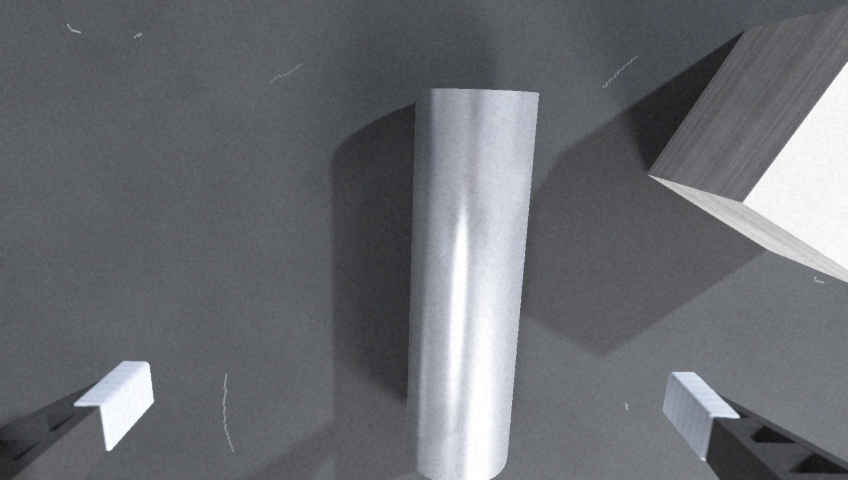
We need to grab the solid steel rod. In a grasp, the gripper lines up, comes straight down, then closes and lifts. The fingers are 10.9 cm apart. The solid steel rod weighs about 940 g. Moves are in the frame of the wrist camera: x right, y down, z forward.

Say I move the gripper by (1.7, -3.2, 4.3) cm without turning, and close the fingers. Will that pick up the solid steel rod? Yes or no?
No

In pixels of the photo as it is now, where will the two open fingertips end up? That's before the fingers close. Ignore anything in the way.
(288, 233) and (655, 242)

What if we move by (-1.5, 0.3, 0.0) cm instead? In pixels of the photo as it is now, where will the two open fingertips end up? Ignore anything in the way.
(80, 394) and (594, 404)

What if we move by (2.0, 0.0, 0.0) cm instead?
(247, 382) and (758, 391)
